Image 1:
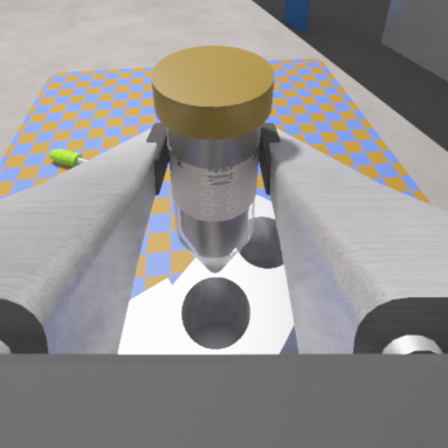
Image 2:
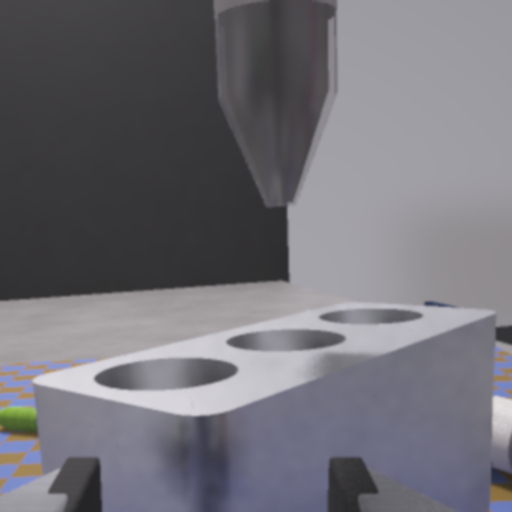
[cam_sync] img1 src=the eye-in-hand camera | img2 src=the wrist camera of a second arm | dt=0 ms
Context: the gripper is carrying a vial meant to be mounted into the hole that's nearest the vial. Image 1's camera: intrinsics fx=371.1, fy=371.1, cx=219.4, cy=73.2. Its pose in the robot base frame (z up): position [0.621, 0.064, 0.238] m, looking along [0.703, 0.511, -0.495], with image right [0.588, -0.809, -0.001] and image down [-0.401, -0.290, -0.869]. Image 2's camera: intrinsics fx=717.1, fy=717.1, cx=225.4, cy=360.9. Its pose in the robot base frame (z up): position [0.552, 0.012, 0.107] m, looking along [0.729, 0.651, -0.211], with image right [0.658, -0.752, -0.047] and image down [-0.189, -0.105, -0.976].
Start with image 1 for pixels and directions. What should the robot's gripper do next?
It's lined up and straight, so guide it straight in.
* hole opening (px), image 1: (215, 310)
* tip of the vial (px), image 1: (215, 264)
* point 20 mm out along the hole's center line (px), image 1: (215, 281)
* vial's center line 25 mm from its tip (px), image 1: (214, 219)
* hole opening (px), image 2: (285, 339)
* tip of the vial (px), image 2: (281, 206)
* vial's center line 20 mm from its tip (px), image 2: (278, 116)
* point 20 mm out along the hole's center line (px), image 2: (283, 256)
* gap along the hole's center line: 3.2 cm
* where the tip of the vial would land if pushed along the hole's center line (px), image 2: (285, 339)
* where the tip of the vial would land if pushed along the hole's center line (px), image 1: (215, 311)
